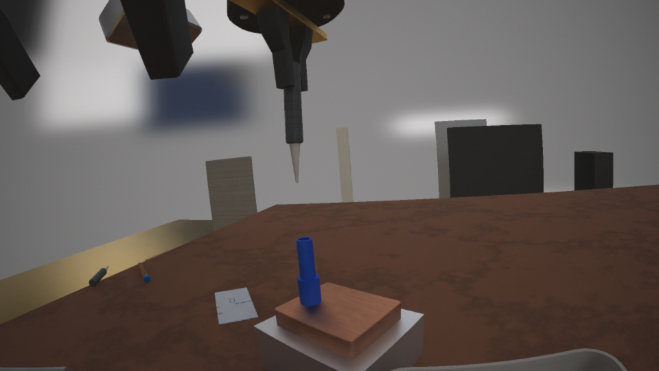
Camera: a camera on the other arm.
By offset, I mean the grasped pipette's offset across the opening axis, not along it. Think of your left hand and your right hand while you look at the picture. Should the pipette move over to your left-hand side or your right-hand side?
It should move over to the right-hand side.
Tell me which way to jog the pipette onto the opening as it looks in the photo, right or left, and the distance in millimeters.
Right, 0.9 millimeters
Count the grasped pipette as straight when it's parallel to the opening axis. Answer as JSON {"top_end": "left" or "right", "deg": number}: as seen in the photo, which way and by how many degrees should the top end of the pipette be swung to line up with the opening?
{"top_end": "left", "deg": 1.8}
